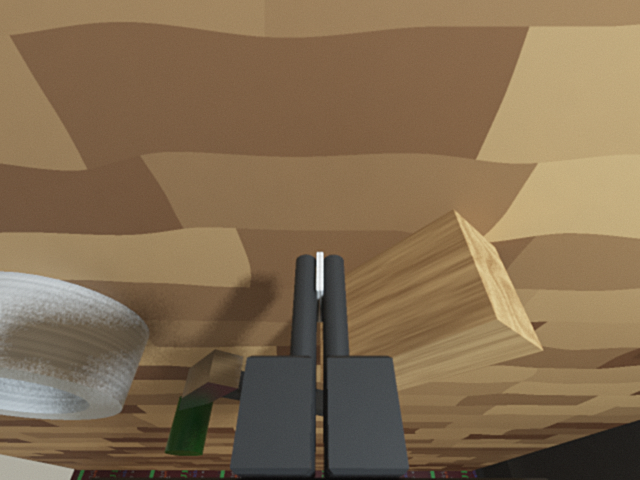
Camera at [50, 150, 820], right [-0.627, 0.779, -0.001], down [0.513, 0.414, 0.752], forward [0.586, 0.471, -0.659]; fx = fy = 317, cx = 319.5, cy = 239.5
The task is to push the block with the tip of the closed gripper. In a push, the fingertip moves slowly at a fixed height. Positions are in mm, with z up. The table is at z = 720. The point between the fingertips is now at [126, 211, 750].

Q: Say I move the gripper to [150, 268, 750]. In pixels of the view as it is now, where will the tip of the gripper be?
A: [377, 333]

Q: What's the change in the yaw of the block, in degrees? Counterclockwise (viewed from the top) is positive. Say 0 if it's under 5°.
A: 38

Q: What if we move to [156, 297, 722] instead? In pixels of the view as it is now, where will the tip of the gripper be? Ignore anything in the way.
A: [397, 307]

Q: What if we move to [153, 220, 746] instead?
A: [298, 297]

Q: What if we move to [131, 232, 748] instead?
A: [352, 289]

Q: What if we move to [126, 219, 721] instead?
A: [333, 224]
